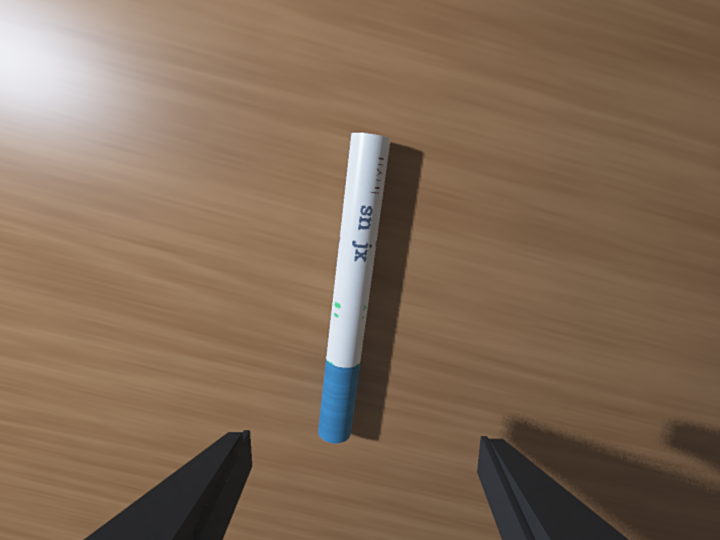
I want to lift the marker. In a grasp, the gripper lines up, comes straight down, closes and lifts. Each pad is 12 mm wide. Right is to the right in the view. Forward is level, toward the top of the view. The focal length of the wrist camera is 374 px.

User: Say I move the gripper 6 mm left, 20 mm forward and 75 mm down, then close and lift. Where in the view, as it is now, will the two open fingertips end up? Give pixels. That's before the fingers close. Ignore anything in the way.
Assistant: [284, 296] and [420, 298]

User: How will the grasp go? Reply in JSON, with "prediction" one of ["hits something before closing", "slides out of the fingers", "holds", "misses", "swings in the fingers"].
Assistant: {"prediction": "holds"}

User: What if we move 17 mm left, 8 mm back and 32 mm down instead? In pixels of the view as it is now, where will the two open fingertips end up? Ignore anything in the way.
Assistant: [234, 404] and [405, 408]

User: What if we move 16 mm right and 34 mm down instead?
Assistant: [323, 384] and [496, 387]

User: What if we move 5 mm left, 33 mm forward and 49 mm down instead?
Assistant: [272, 286] and [436, 288]

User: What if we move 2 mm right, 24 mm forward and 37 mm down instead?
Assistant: [283, 318] and [459, 321]
